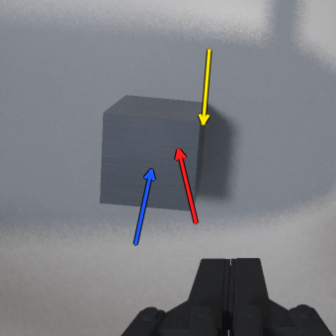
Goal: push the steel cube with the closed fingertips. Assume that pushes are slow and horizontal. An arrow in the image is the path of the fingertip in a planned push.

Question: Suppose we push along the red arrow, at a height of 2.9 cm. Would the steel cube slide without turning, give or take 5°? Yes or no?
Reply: No
